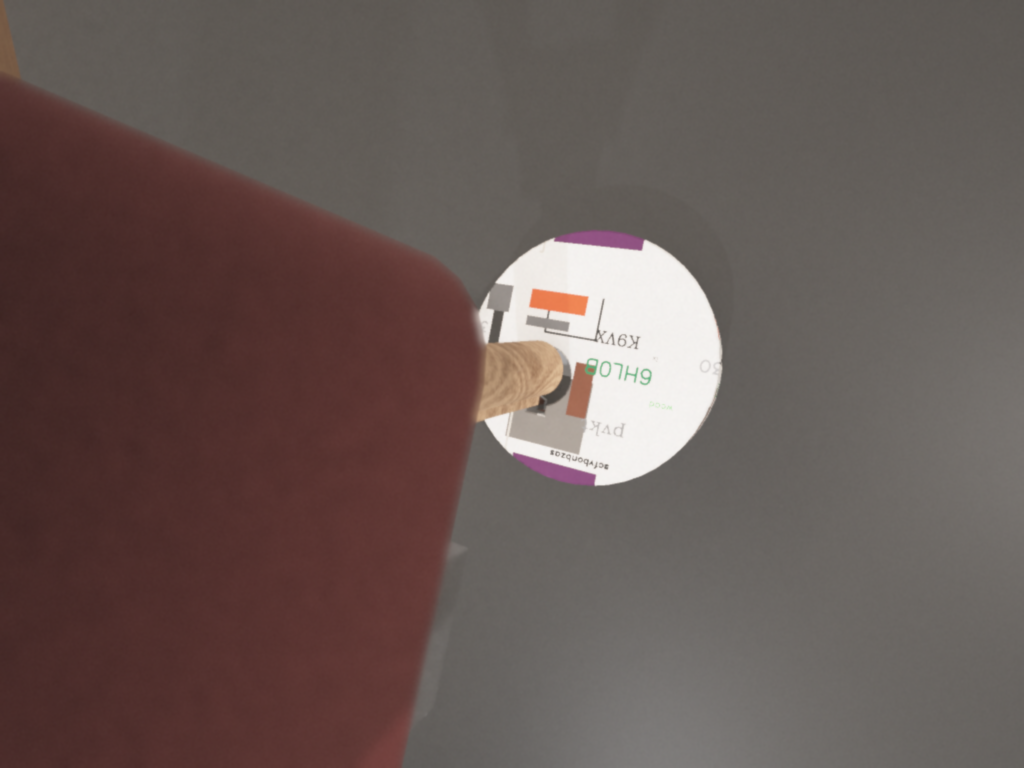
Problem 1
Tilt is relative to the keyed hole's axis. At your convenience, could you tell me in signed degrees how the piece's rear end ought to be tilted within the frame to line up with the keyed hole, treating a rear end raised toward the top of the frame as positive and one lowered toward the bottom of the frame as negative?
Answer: +7°
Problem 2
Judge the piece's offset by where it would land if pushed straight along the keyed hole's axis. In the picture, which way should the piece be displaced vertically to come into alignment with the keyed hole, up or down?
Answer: Down
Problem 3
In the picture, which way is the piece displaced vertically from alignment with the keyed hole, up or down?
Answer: Up
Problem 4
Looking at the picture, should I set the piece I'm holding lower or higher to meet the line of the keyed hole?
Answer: lower
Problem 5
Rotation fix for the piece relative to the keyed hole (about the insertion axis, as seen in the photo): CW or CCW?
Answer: CCW
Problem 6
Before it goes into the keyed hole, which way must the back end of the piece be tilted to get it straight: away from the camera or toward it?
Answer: The back end must be tilted 6° toward the camera.
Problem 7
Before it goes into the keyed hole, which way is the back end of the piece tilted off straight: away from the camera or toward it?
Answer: The back end is tilted 6° away from the camera.
